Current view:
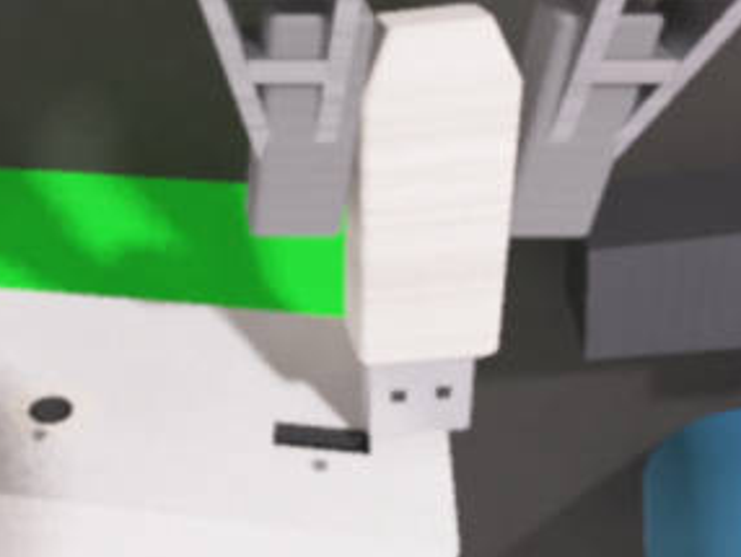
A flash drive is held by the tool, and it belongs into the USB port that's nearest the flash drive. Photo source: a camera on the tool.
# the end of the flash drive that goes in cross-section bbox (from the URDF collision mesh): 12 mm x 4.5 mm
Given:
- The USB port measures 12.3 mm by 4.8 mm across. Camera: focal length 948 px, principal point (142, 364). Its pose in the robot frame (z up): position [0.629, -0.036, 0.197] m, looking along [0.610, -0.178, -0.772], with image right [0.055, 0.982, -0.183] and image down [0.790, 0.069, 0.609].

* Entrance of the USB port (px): (321, 438)
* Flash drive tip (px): (414, 423)
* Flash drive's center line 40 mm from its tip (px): (428, 102)
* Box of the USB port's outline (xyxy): [271, 420, 371, 456]
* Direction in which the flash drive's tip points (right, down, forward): [0.11, 0.85, 0.51]
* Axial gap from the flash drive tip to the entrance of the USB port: 2.1 mm
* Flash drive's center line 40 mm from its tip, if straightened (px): (475, 116)
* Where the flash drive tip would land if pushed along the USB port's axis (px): (411, 435)
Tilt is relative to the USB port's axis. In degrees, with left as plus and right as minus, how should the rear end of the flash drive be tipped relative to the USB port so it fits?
-7°
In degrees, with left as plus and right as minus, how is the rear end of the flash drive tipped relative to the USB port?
+7°
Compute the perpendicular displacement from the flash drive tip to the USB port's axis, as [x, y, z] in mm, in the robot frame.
[-0.3, -11.1, 2.1]
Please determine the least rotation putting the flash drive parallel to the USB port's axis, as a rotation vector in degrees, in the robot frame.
[0, 6, -6]
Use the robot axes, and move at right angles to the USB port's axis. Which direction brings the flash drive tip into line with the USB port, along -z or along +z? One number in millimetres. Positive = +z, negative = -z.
2.1
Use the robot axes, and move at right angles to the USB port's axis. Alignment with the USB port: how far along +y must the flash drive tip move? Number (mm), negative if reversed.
-11.1
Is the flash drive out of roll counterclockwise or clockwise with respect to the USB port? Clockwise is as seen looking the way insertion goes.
Counterclockwise
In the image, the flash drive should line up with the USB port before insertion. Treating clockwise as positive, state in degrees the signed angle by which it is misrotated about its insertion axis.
-11°
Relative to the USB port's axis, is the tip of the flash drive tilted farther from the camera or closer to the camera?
Closer
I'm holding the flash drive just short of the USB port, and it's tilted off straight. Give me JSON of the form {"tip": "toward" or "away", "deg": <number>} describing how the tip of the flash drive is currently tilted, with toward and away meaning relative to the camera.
{"tip": "toward", "deg": 5}
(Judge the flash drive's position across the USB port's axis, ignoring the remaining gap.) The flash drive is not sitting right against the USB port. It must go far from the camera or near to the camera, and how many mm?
Near to the camera, by 3.3 mm.
